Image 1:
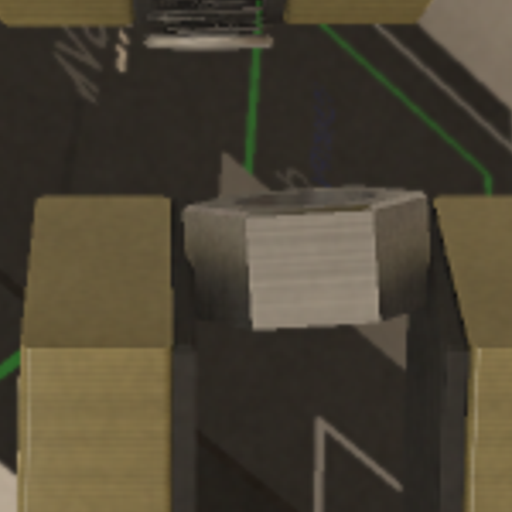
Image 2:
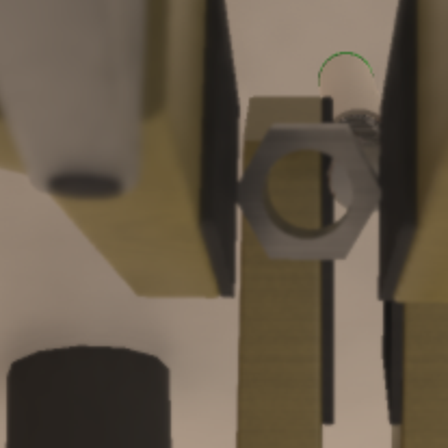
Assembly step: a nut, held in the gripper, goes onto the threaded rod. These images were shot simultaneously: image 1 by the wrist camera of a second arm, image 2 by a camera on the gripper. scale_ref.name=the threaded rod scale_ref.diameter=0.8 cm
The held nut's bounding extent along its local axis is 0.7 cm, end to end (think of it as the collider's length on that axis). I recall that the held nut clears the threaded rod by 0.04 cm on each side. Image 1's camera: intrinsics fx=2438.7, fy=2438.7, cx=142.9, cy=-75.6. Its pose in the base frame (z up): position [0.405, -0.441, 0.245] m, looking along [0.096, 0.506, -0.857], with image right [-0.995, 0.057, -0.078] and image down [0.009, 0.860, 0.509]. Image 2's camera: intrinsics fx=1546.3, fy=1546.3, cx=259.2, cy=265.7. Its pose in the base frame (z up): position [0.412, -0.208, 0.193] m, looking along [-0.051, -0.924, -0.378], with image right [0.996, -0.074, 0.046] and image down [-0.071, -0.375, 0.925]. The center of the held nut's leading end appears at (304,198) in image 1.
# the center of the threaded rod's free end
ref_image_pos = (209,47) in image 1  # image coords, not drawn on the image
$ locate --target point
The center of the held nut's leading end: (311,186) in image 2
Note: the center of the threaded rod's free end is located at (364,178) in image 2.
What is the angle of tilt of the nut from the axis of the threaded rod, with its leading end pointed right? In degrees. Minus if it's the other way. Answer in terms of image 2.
3
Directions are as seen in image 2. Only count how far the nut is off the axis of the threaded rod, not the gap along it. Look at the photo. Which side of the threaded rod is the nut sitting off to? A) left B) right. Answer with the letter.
A
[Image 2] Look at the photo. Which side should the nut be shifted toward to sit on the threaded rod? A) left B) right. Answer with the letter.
B
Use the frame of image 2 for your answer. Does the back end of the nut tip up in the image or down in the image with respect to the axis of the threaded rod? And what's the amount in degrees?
up, 3°
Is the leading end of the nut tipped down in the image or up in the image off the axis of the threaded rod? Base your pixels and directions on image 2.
down
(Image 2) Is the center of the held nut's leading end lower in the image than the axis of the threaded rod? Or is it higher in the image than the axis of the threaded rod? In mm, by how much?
higher, 0.8 mm
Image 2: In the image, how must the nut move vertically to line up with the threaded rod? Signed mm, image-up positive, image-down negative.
-0.8 mm
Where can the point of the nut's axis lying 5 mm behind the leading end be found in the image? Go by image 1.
(309,281)
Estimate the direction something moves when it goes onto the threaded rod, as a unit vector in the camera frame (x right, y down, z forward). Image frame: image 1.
[0.00, -1.00, 0.08]
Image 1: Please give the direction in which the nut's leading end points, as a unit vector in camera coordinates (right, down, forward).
[-0.06, -1.00, 0.02]
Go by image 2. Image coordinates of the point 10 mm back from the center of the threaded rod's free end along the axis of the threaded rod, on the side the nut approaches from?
(368,195)
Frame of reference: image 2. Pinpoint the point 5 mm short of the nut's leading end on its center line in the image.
(308,192)
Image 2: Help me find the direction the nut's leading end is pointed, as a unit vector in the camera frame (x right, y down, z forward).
[0.09, -0.17, 0.98]
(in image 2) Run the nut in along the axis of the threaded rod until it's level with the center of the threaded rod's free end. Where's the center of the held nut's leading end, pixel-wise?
(311,171)
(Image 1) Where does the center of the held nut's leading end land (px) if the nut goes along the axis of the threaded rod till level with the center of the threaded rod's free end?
(303,47)
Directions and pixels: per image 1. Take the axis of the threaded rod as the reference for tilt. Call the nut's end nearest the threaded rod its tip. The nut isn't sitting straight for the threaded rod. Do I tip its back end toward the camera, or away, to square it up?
Toward
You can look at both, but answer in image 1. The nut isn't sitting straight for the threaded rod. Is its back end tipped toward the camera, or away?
Away
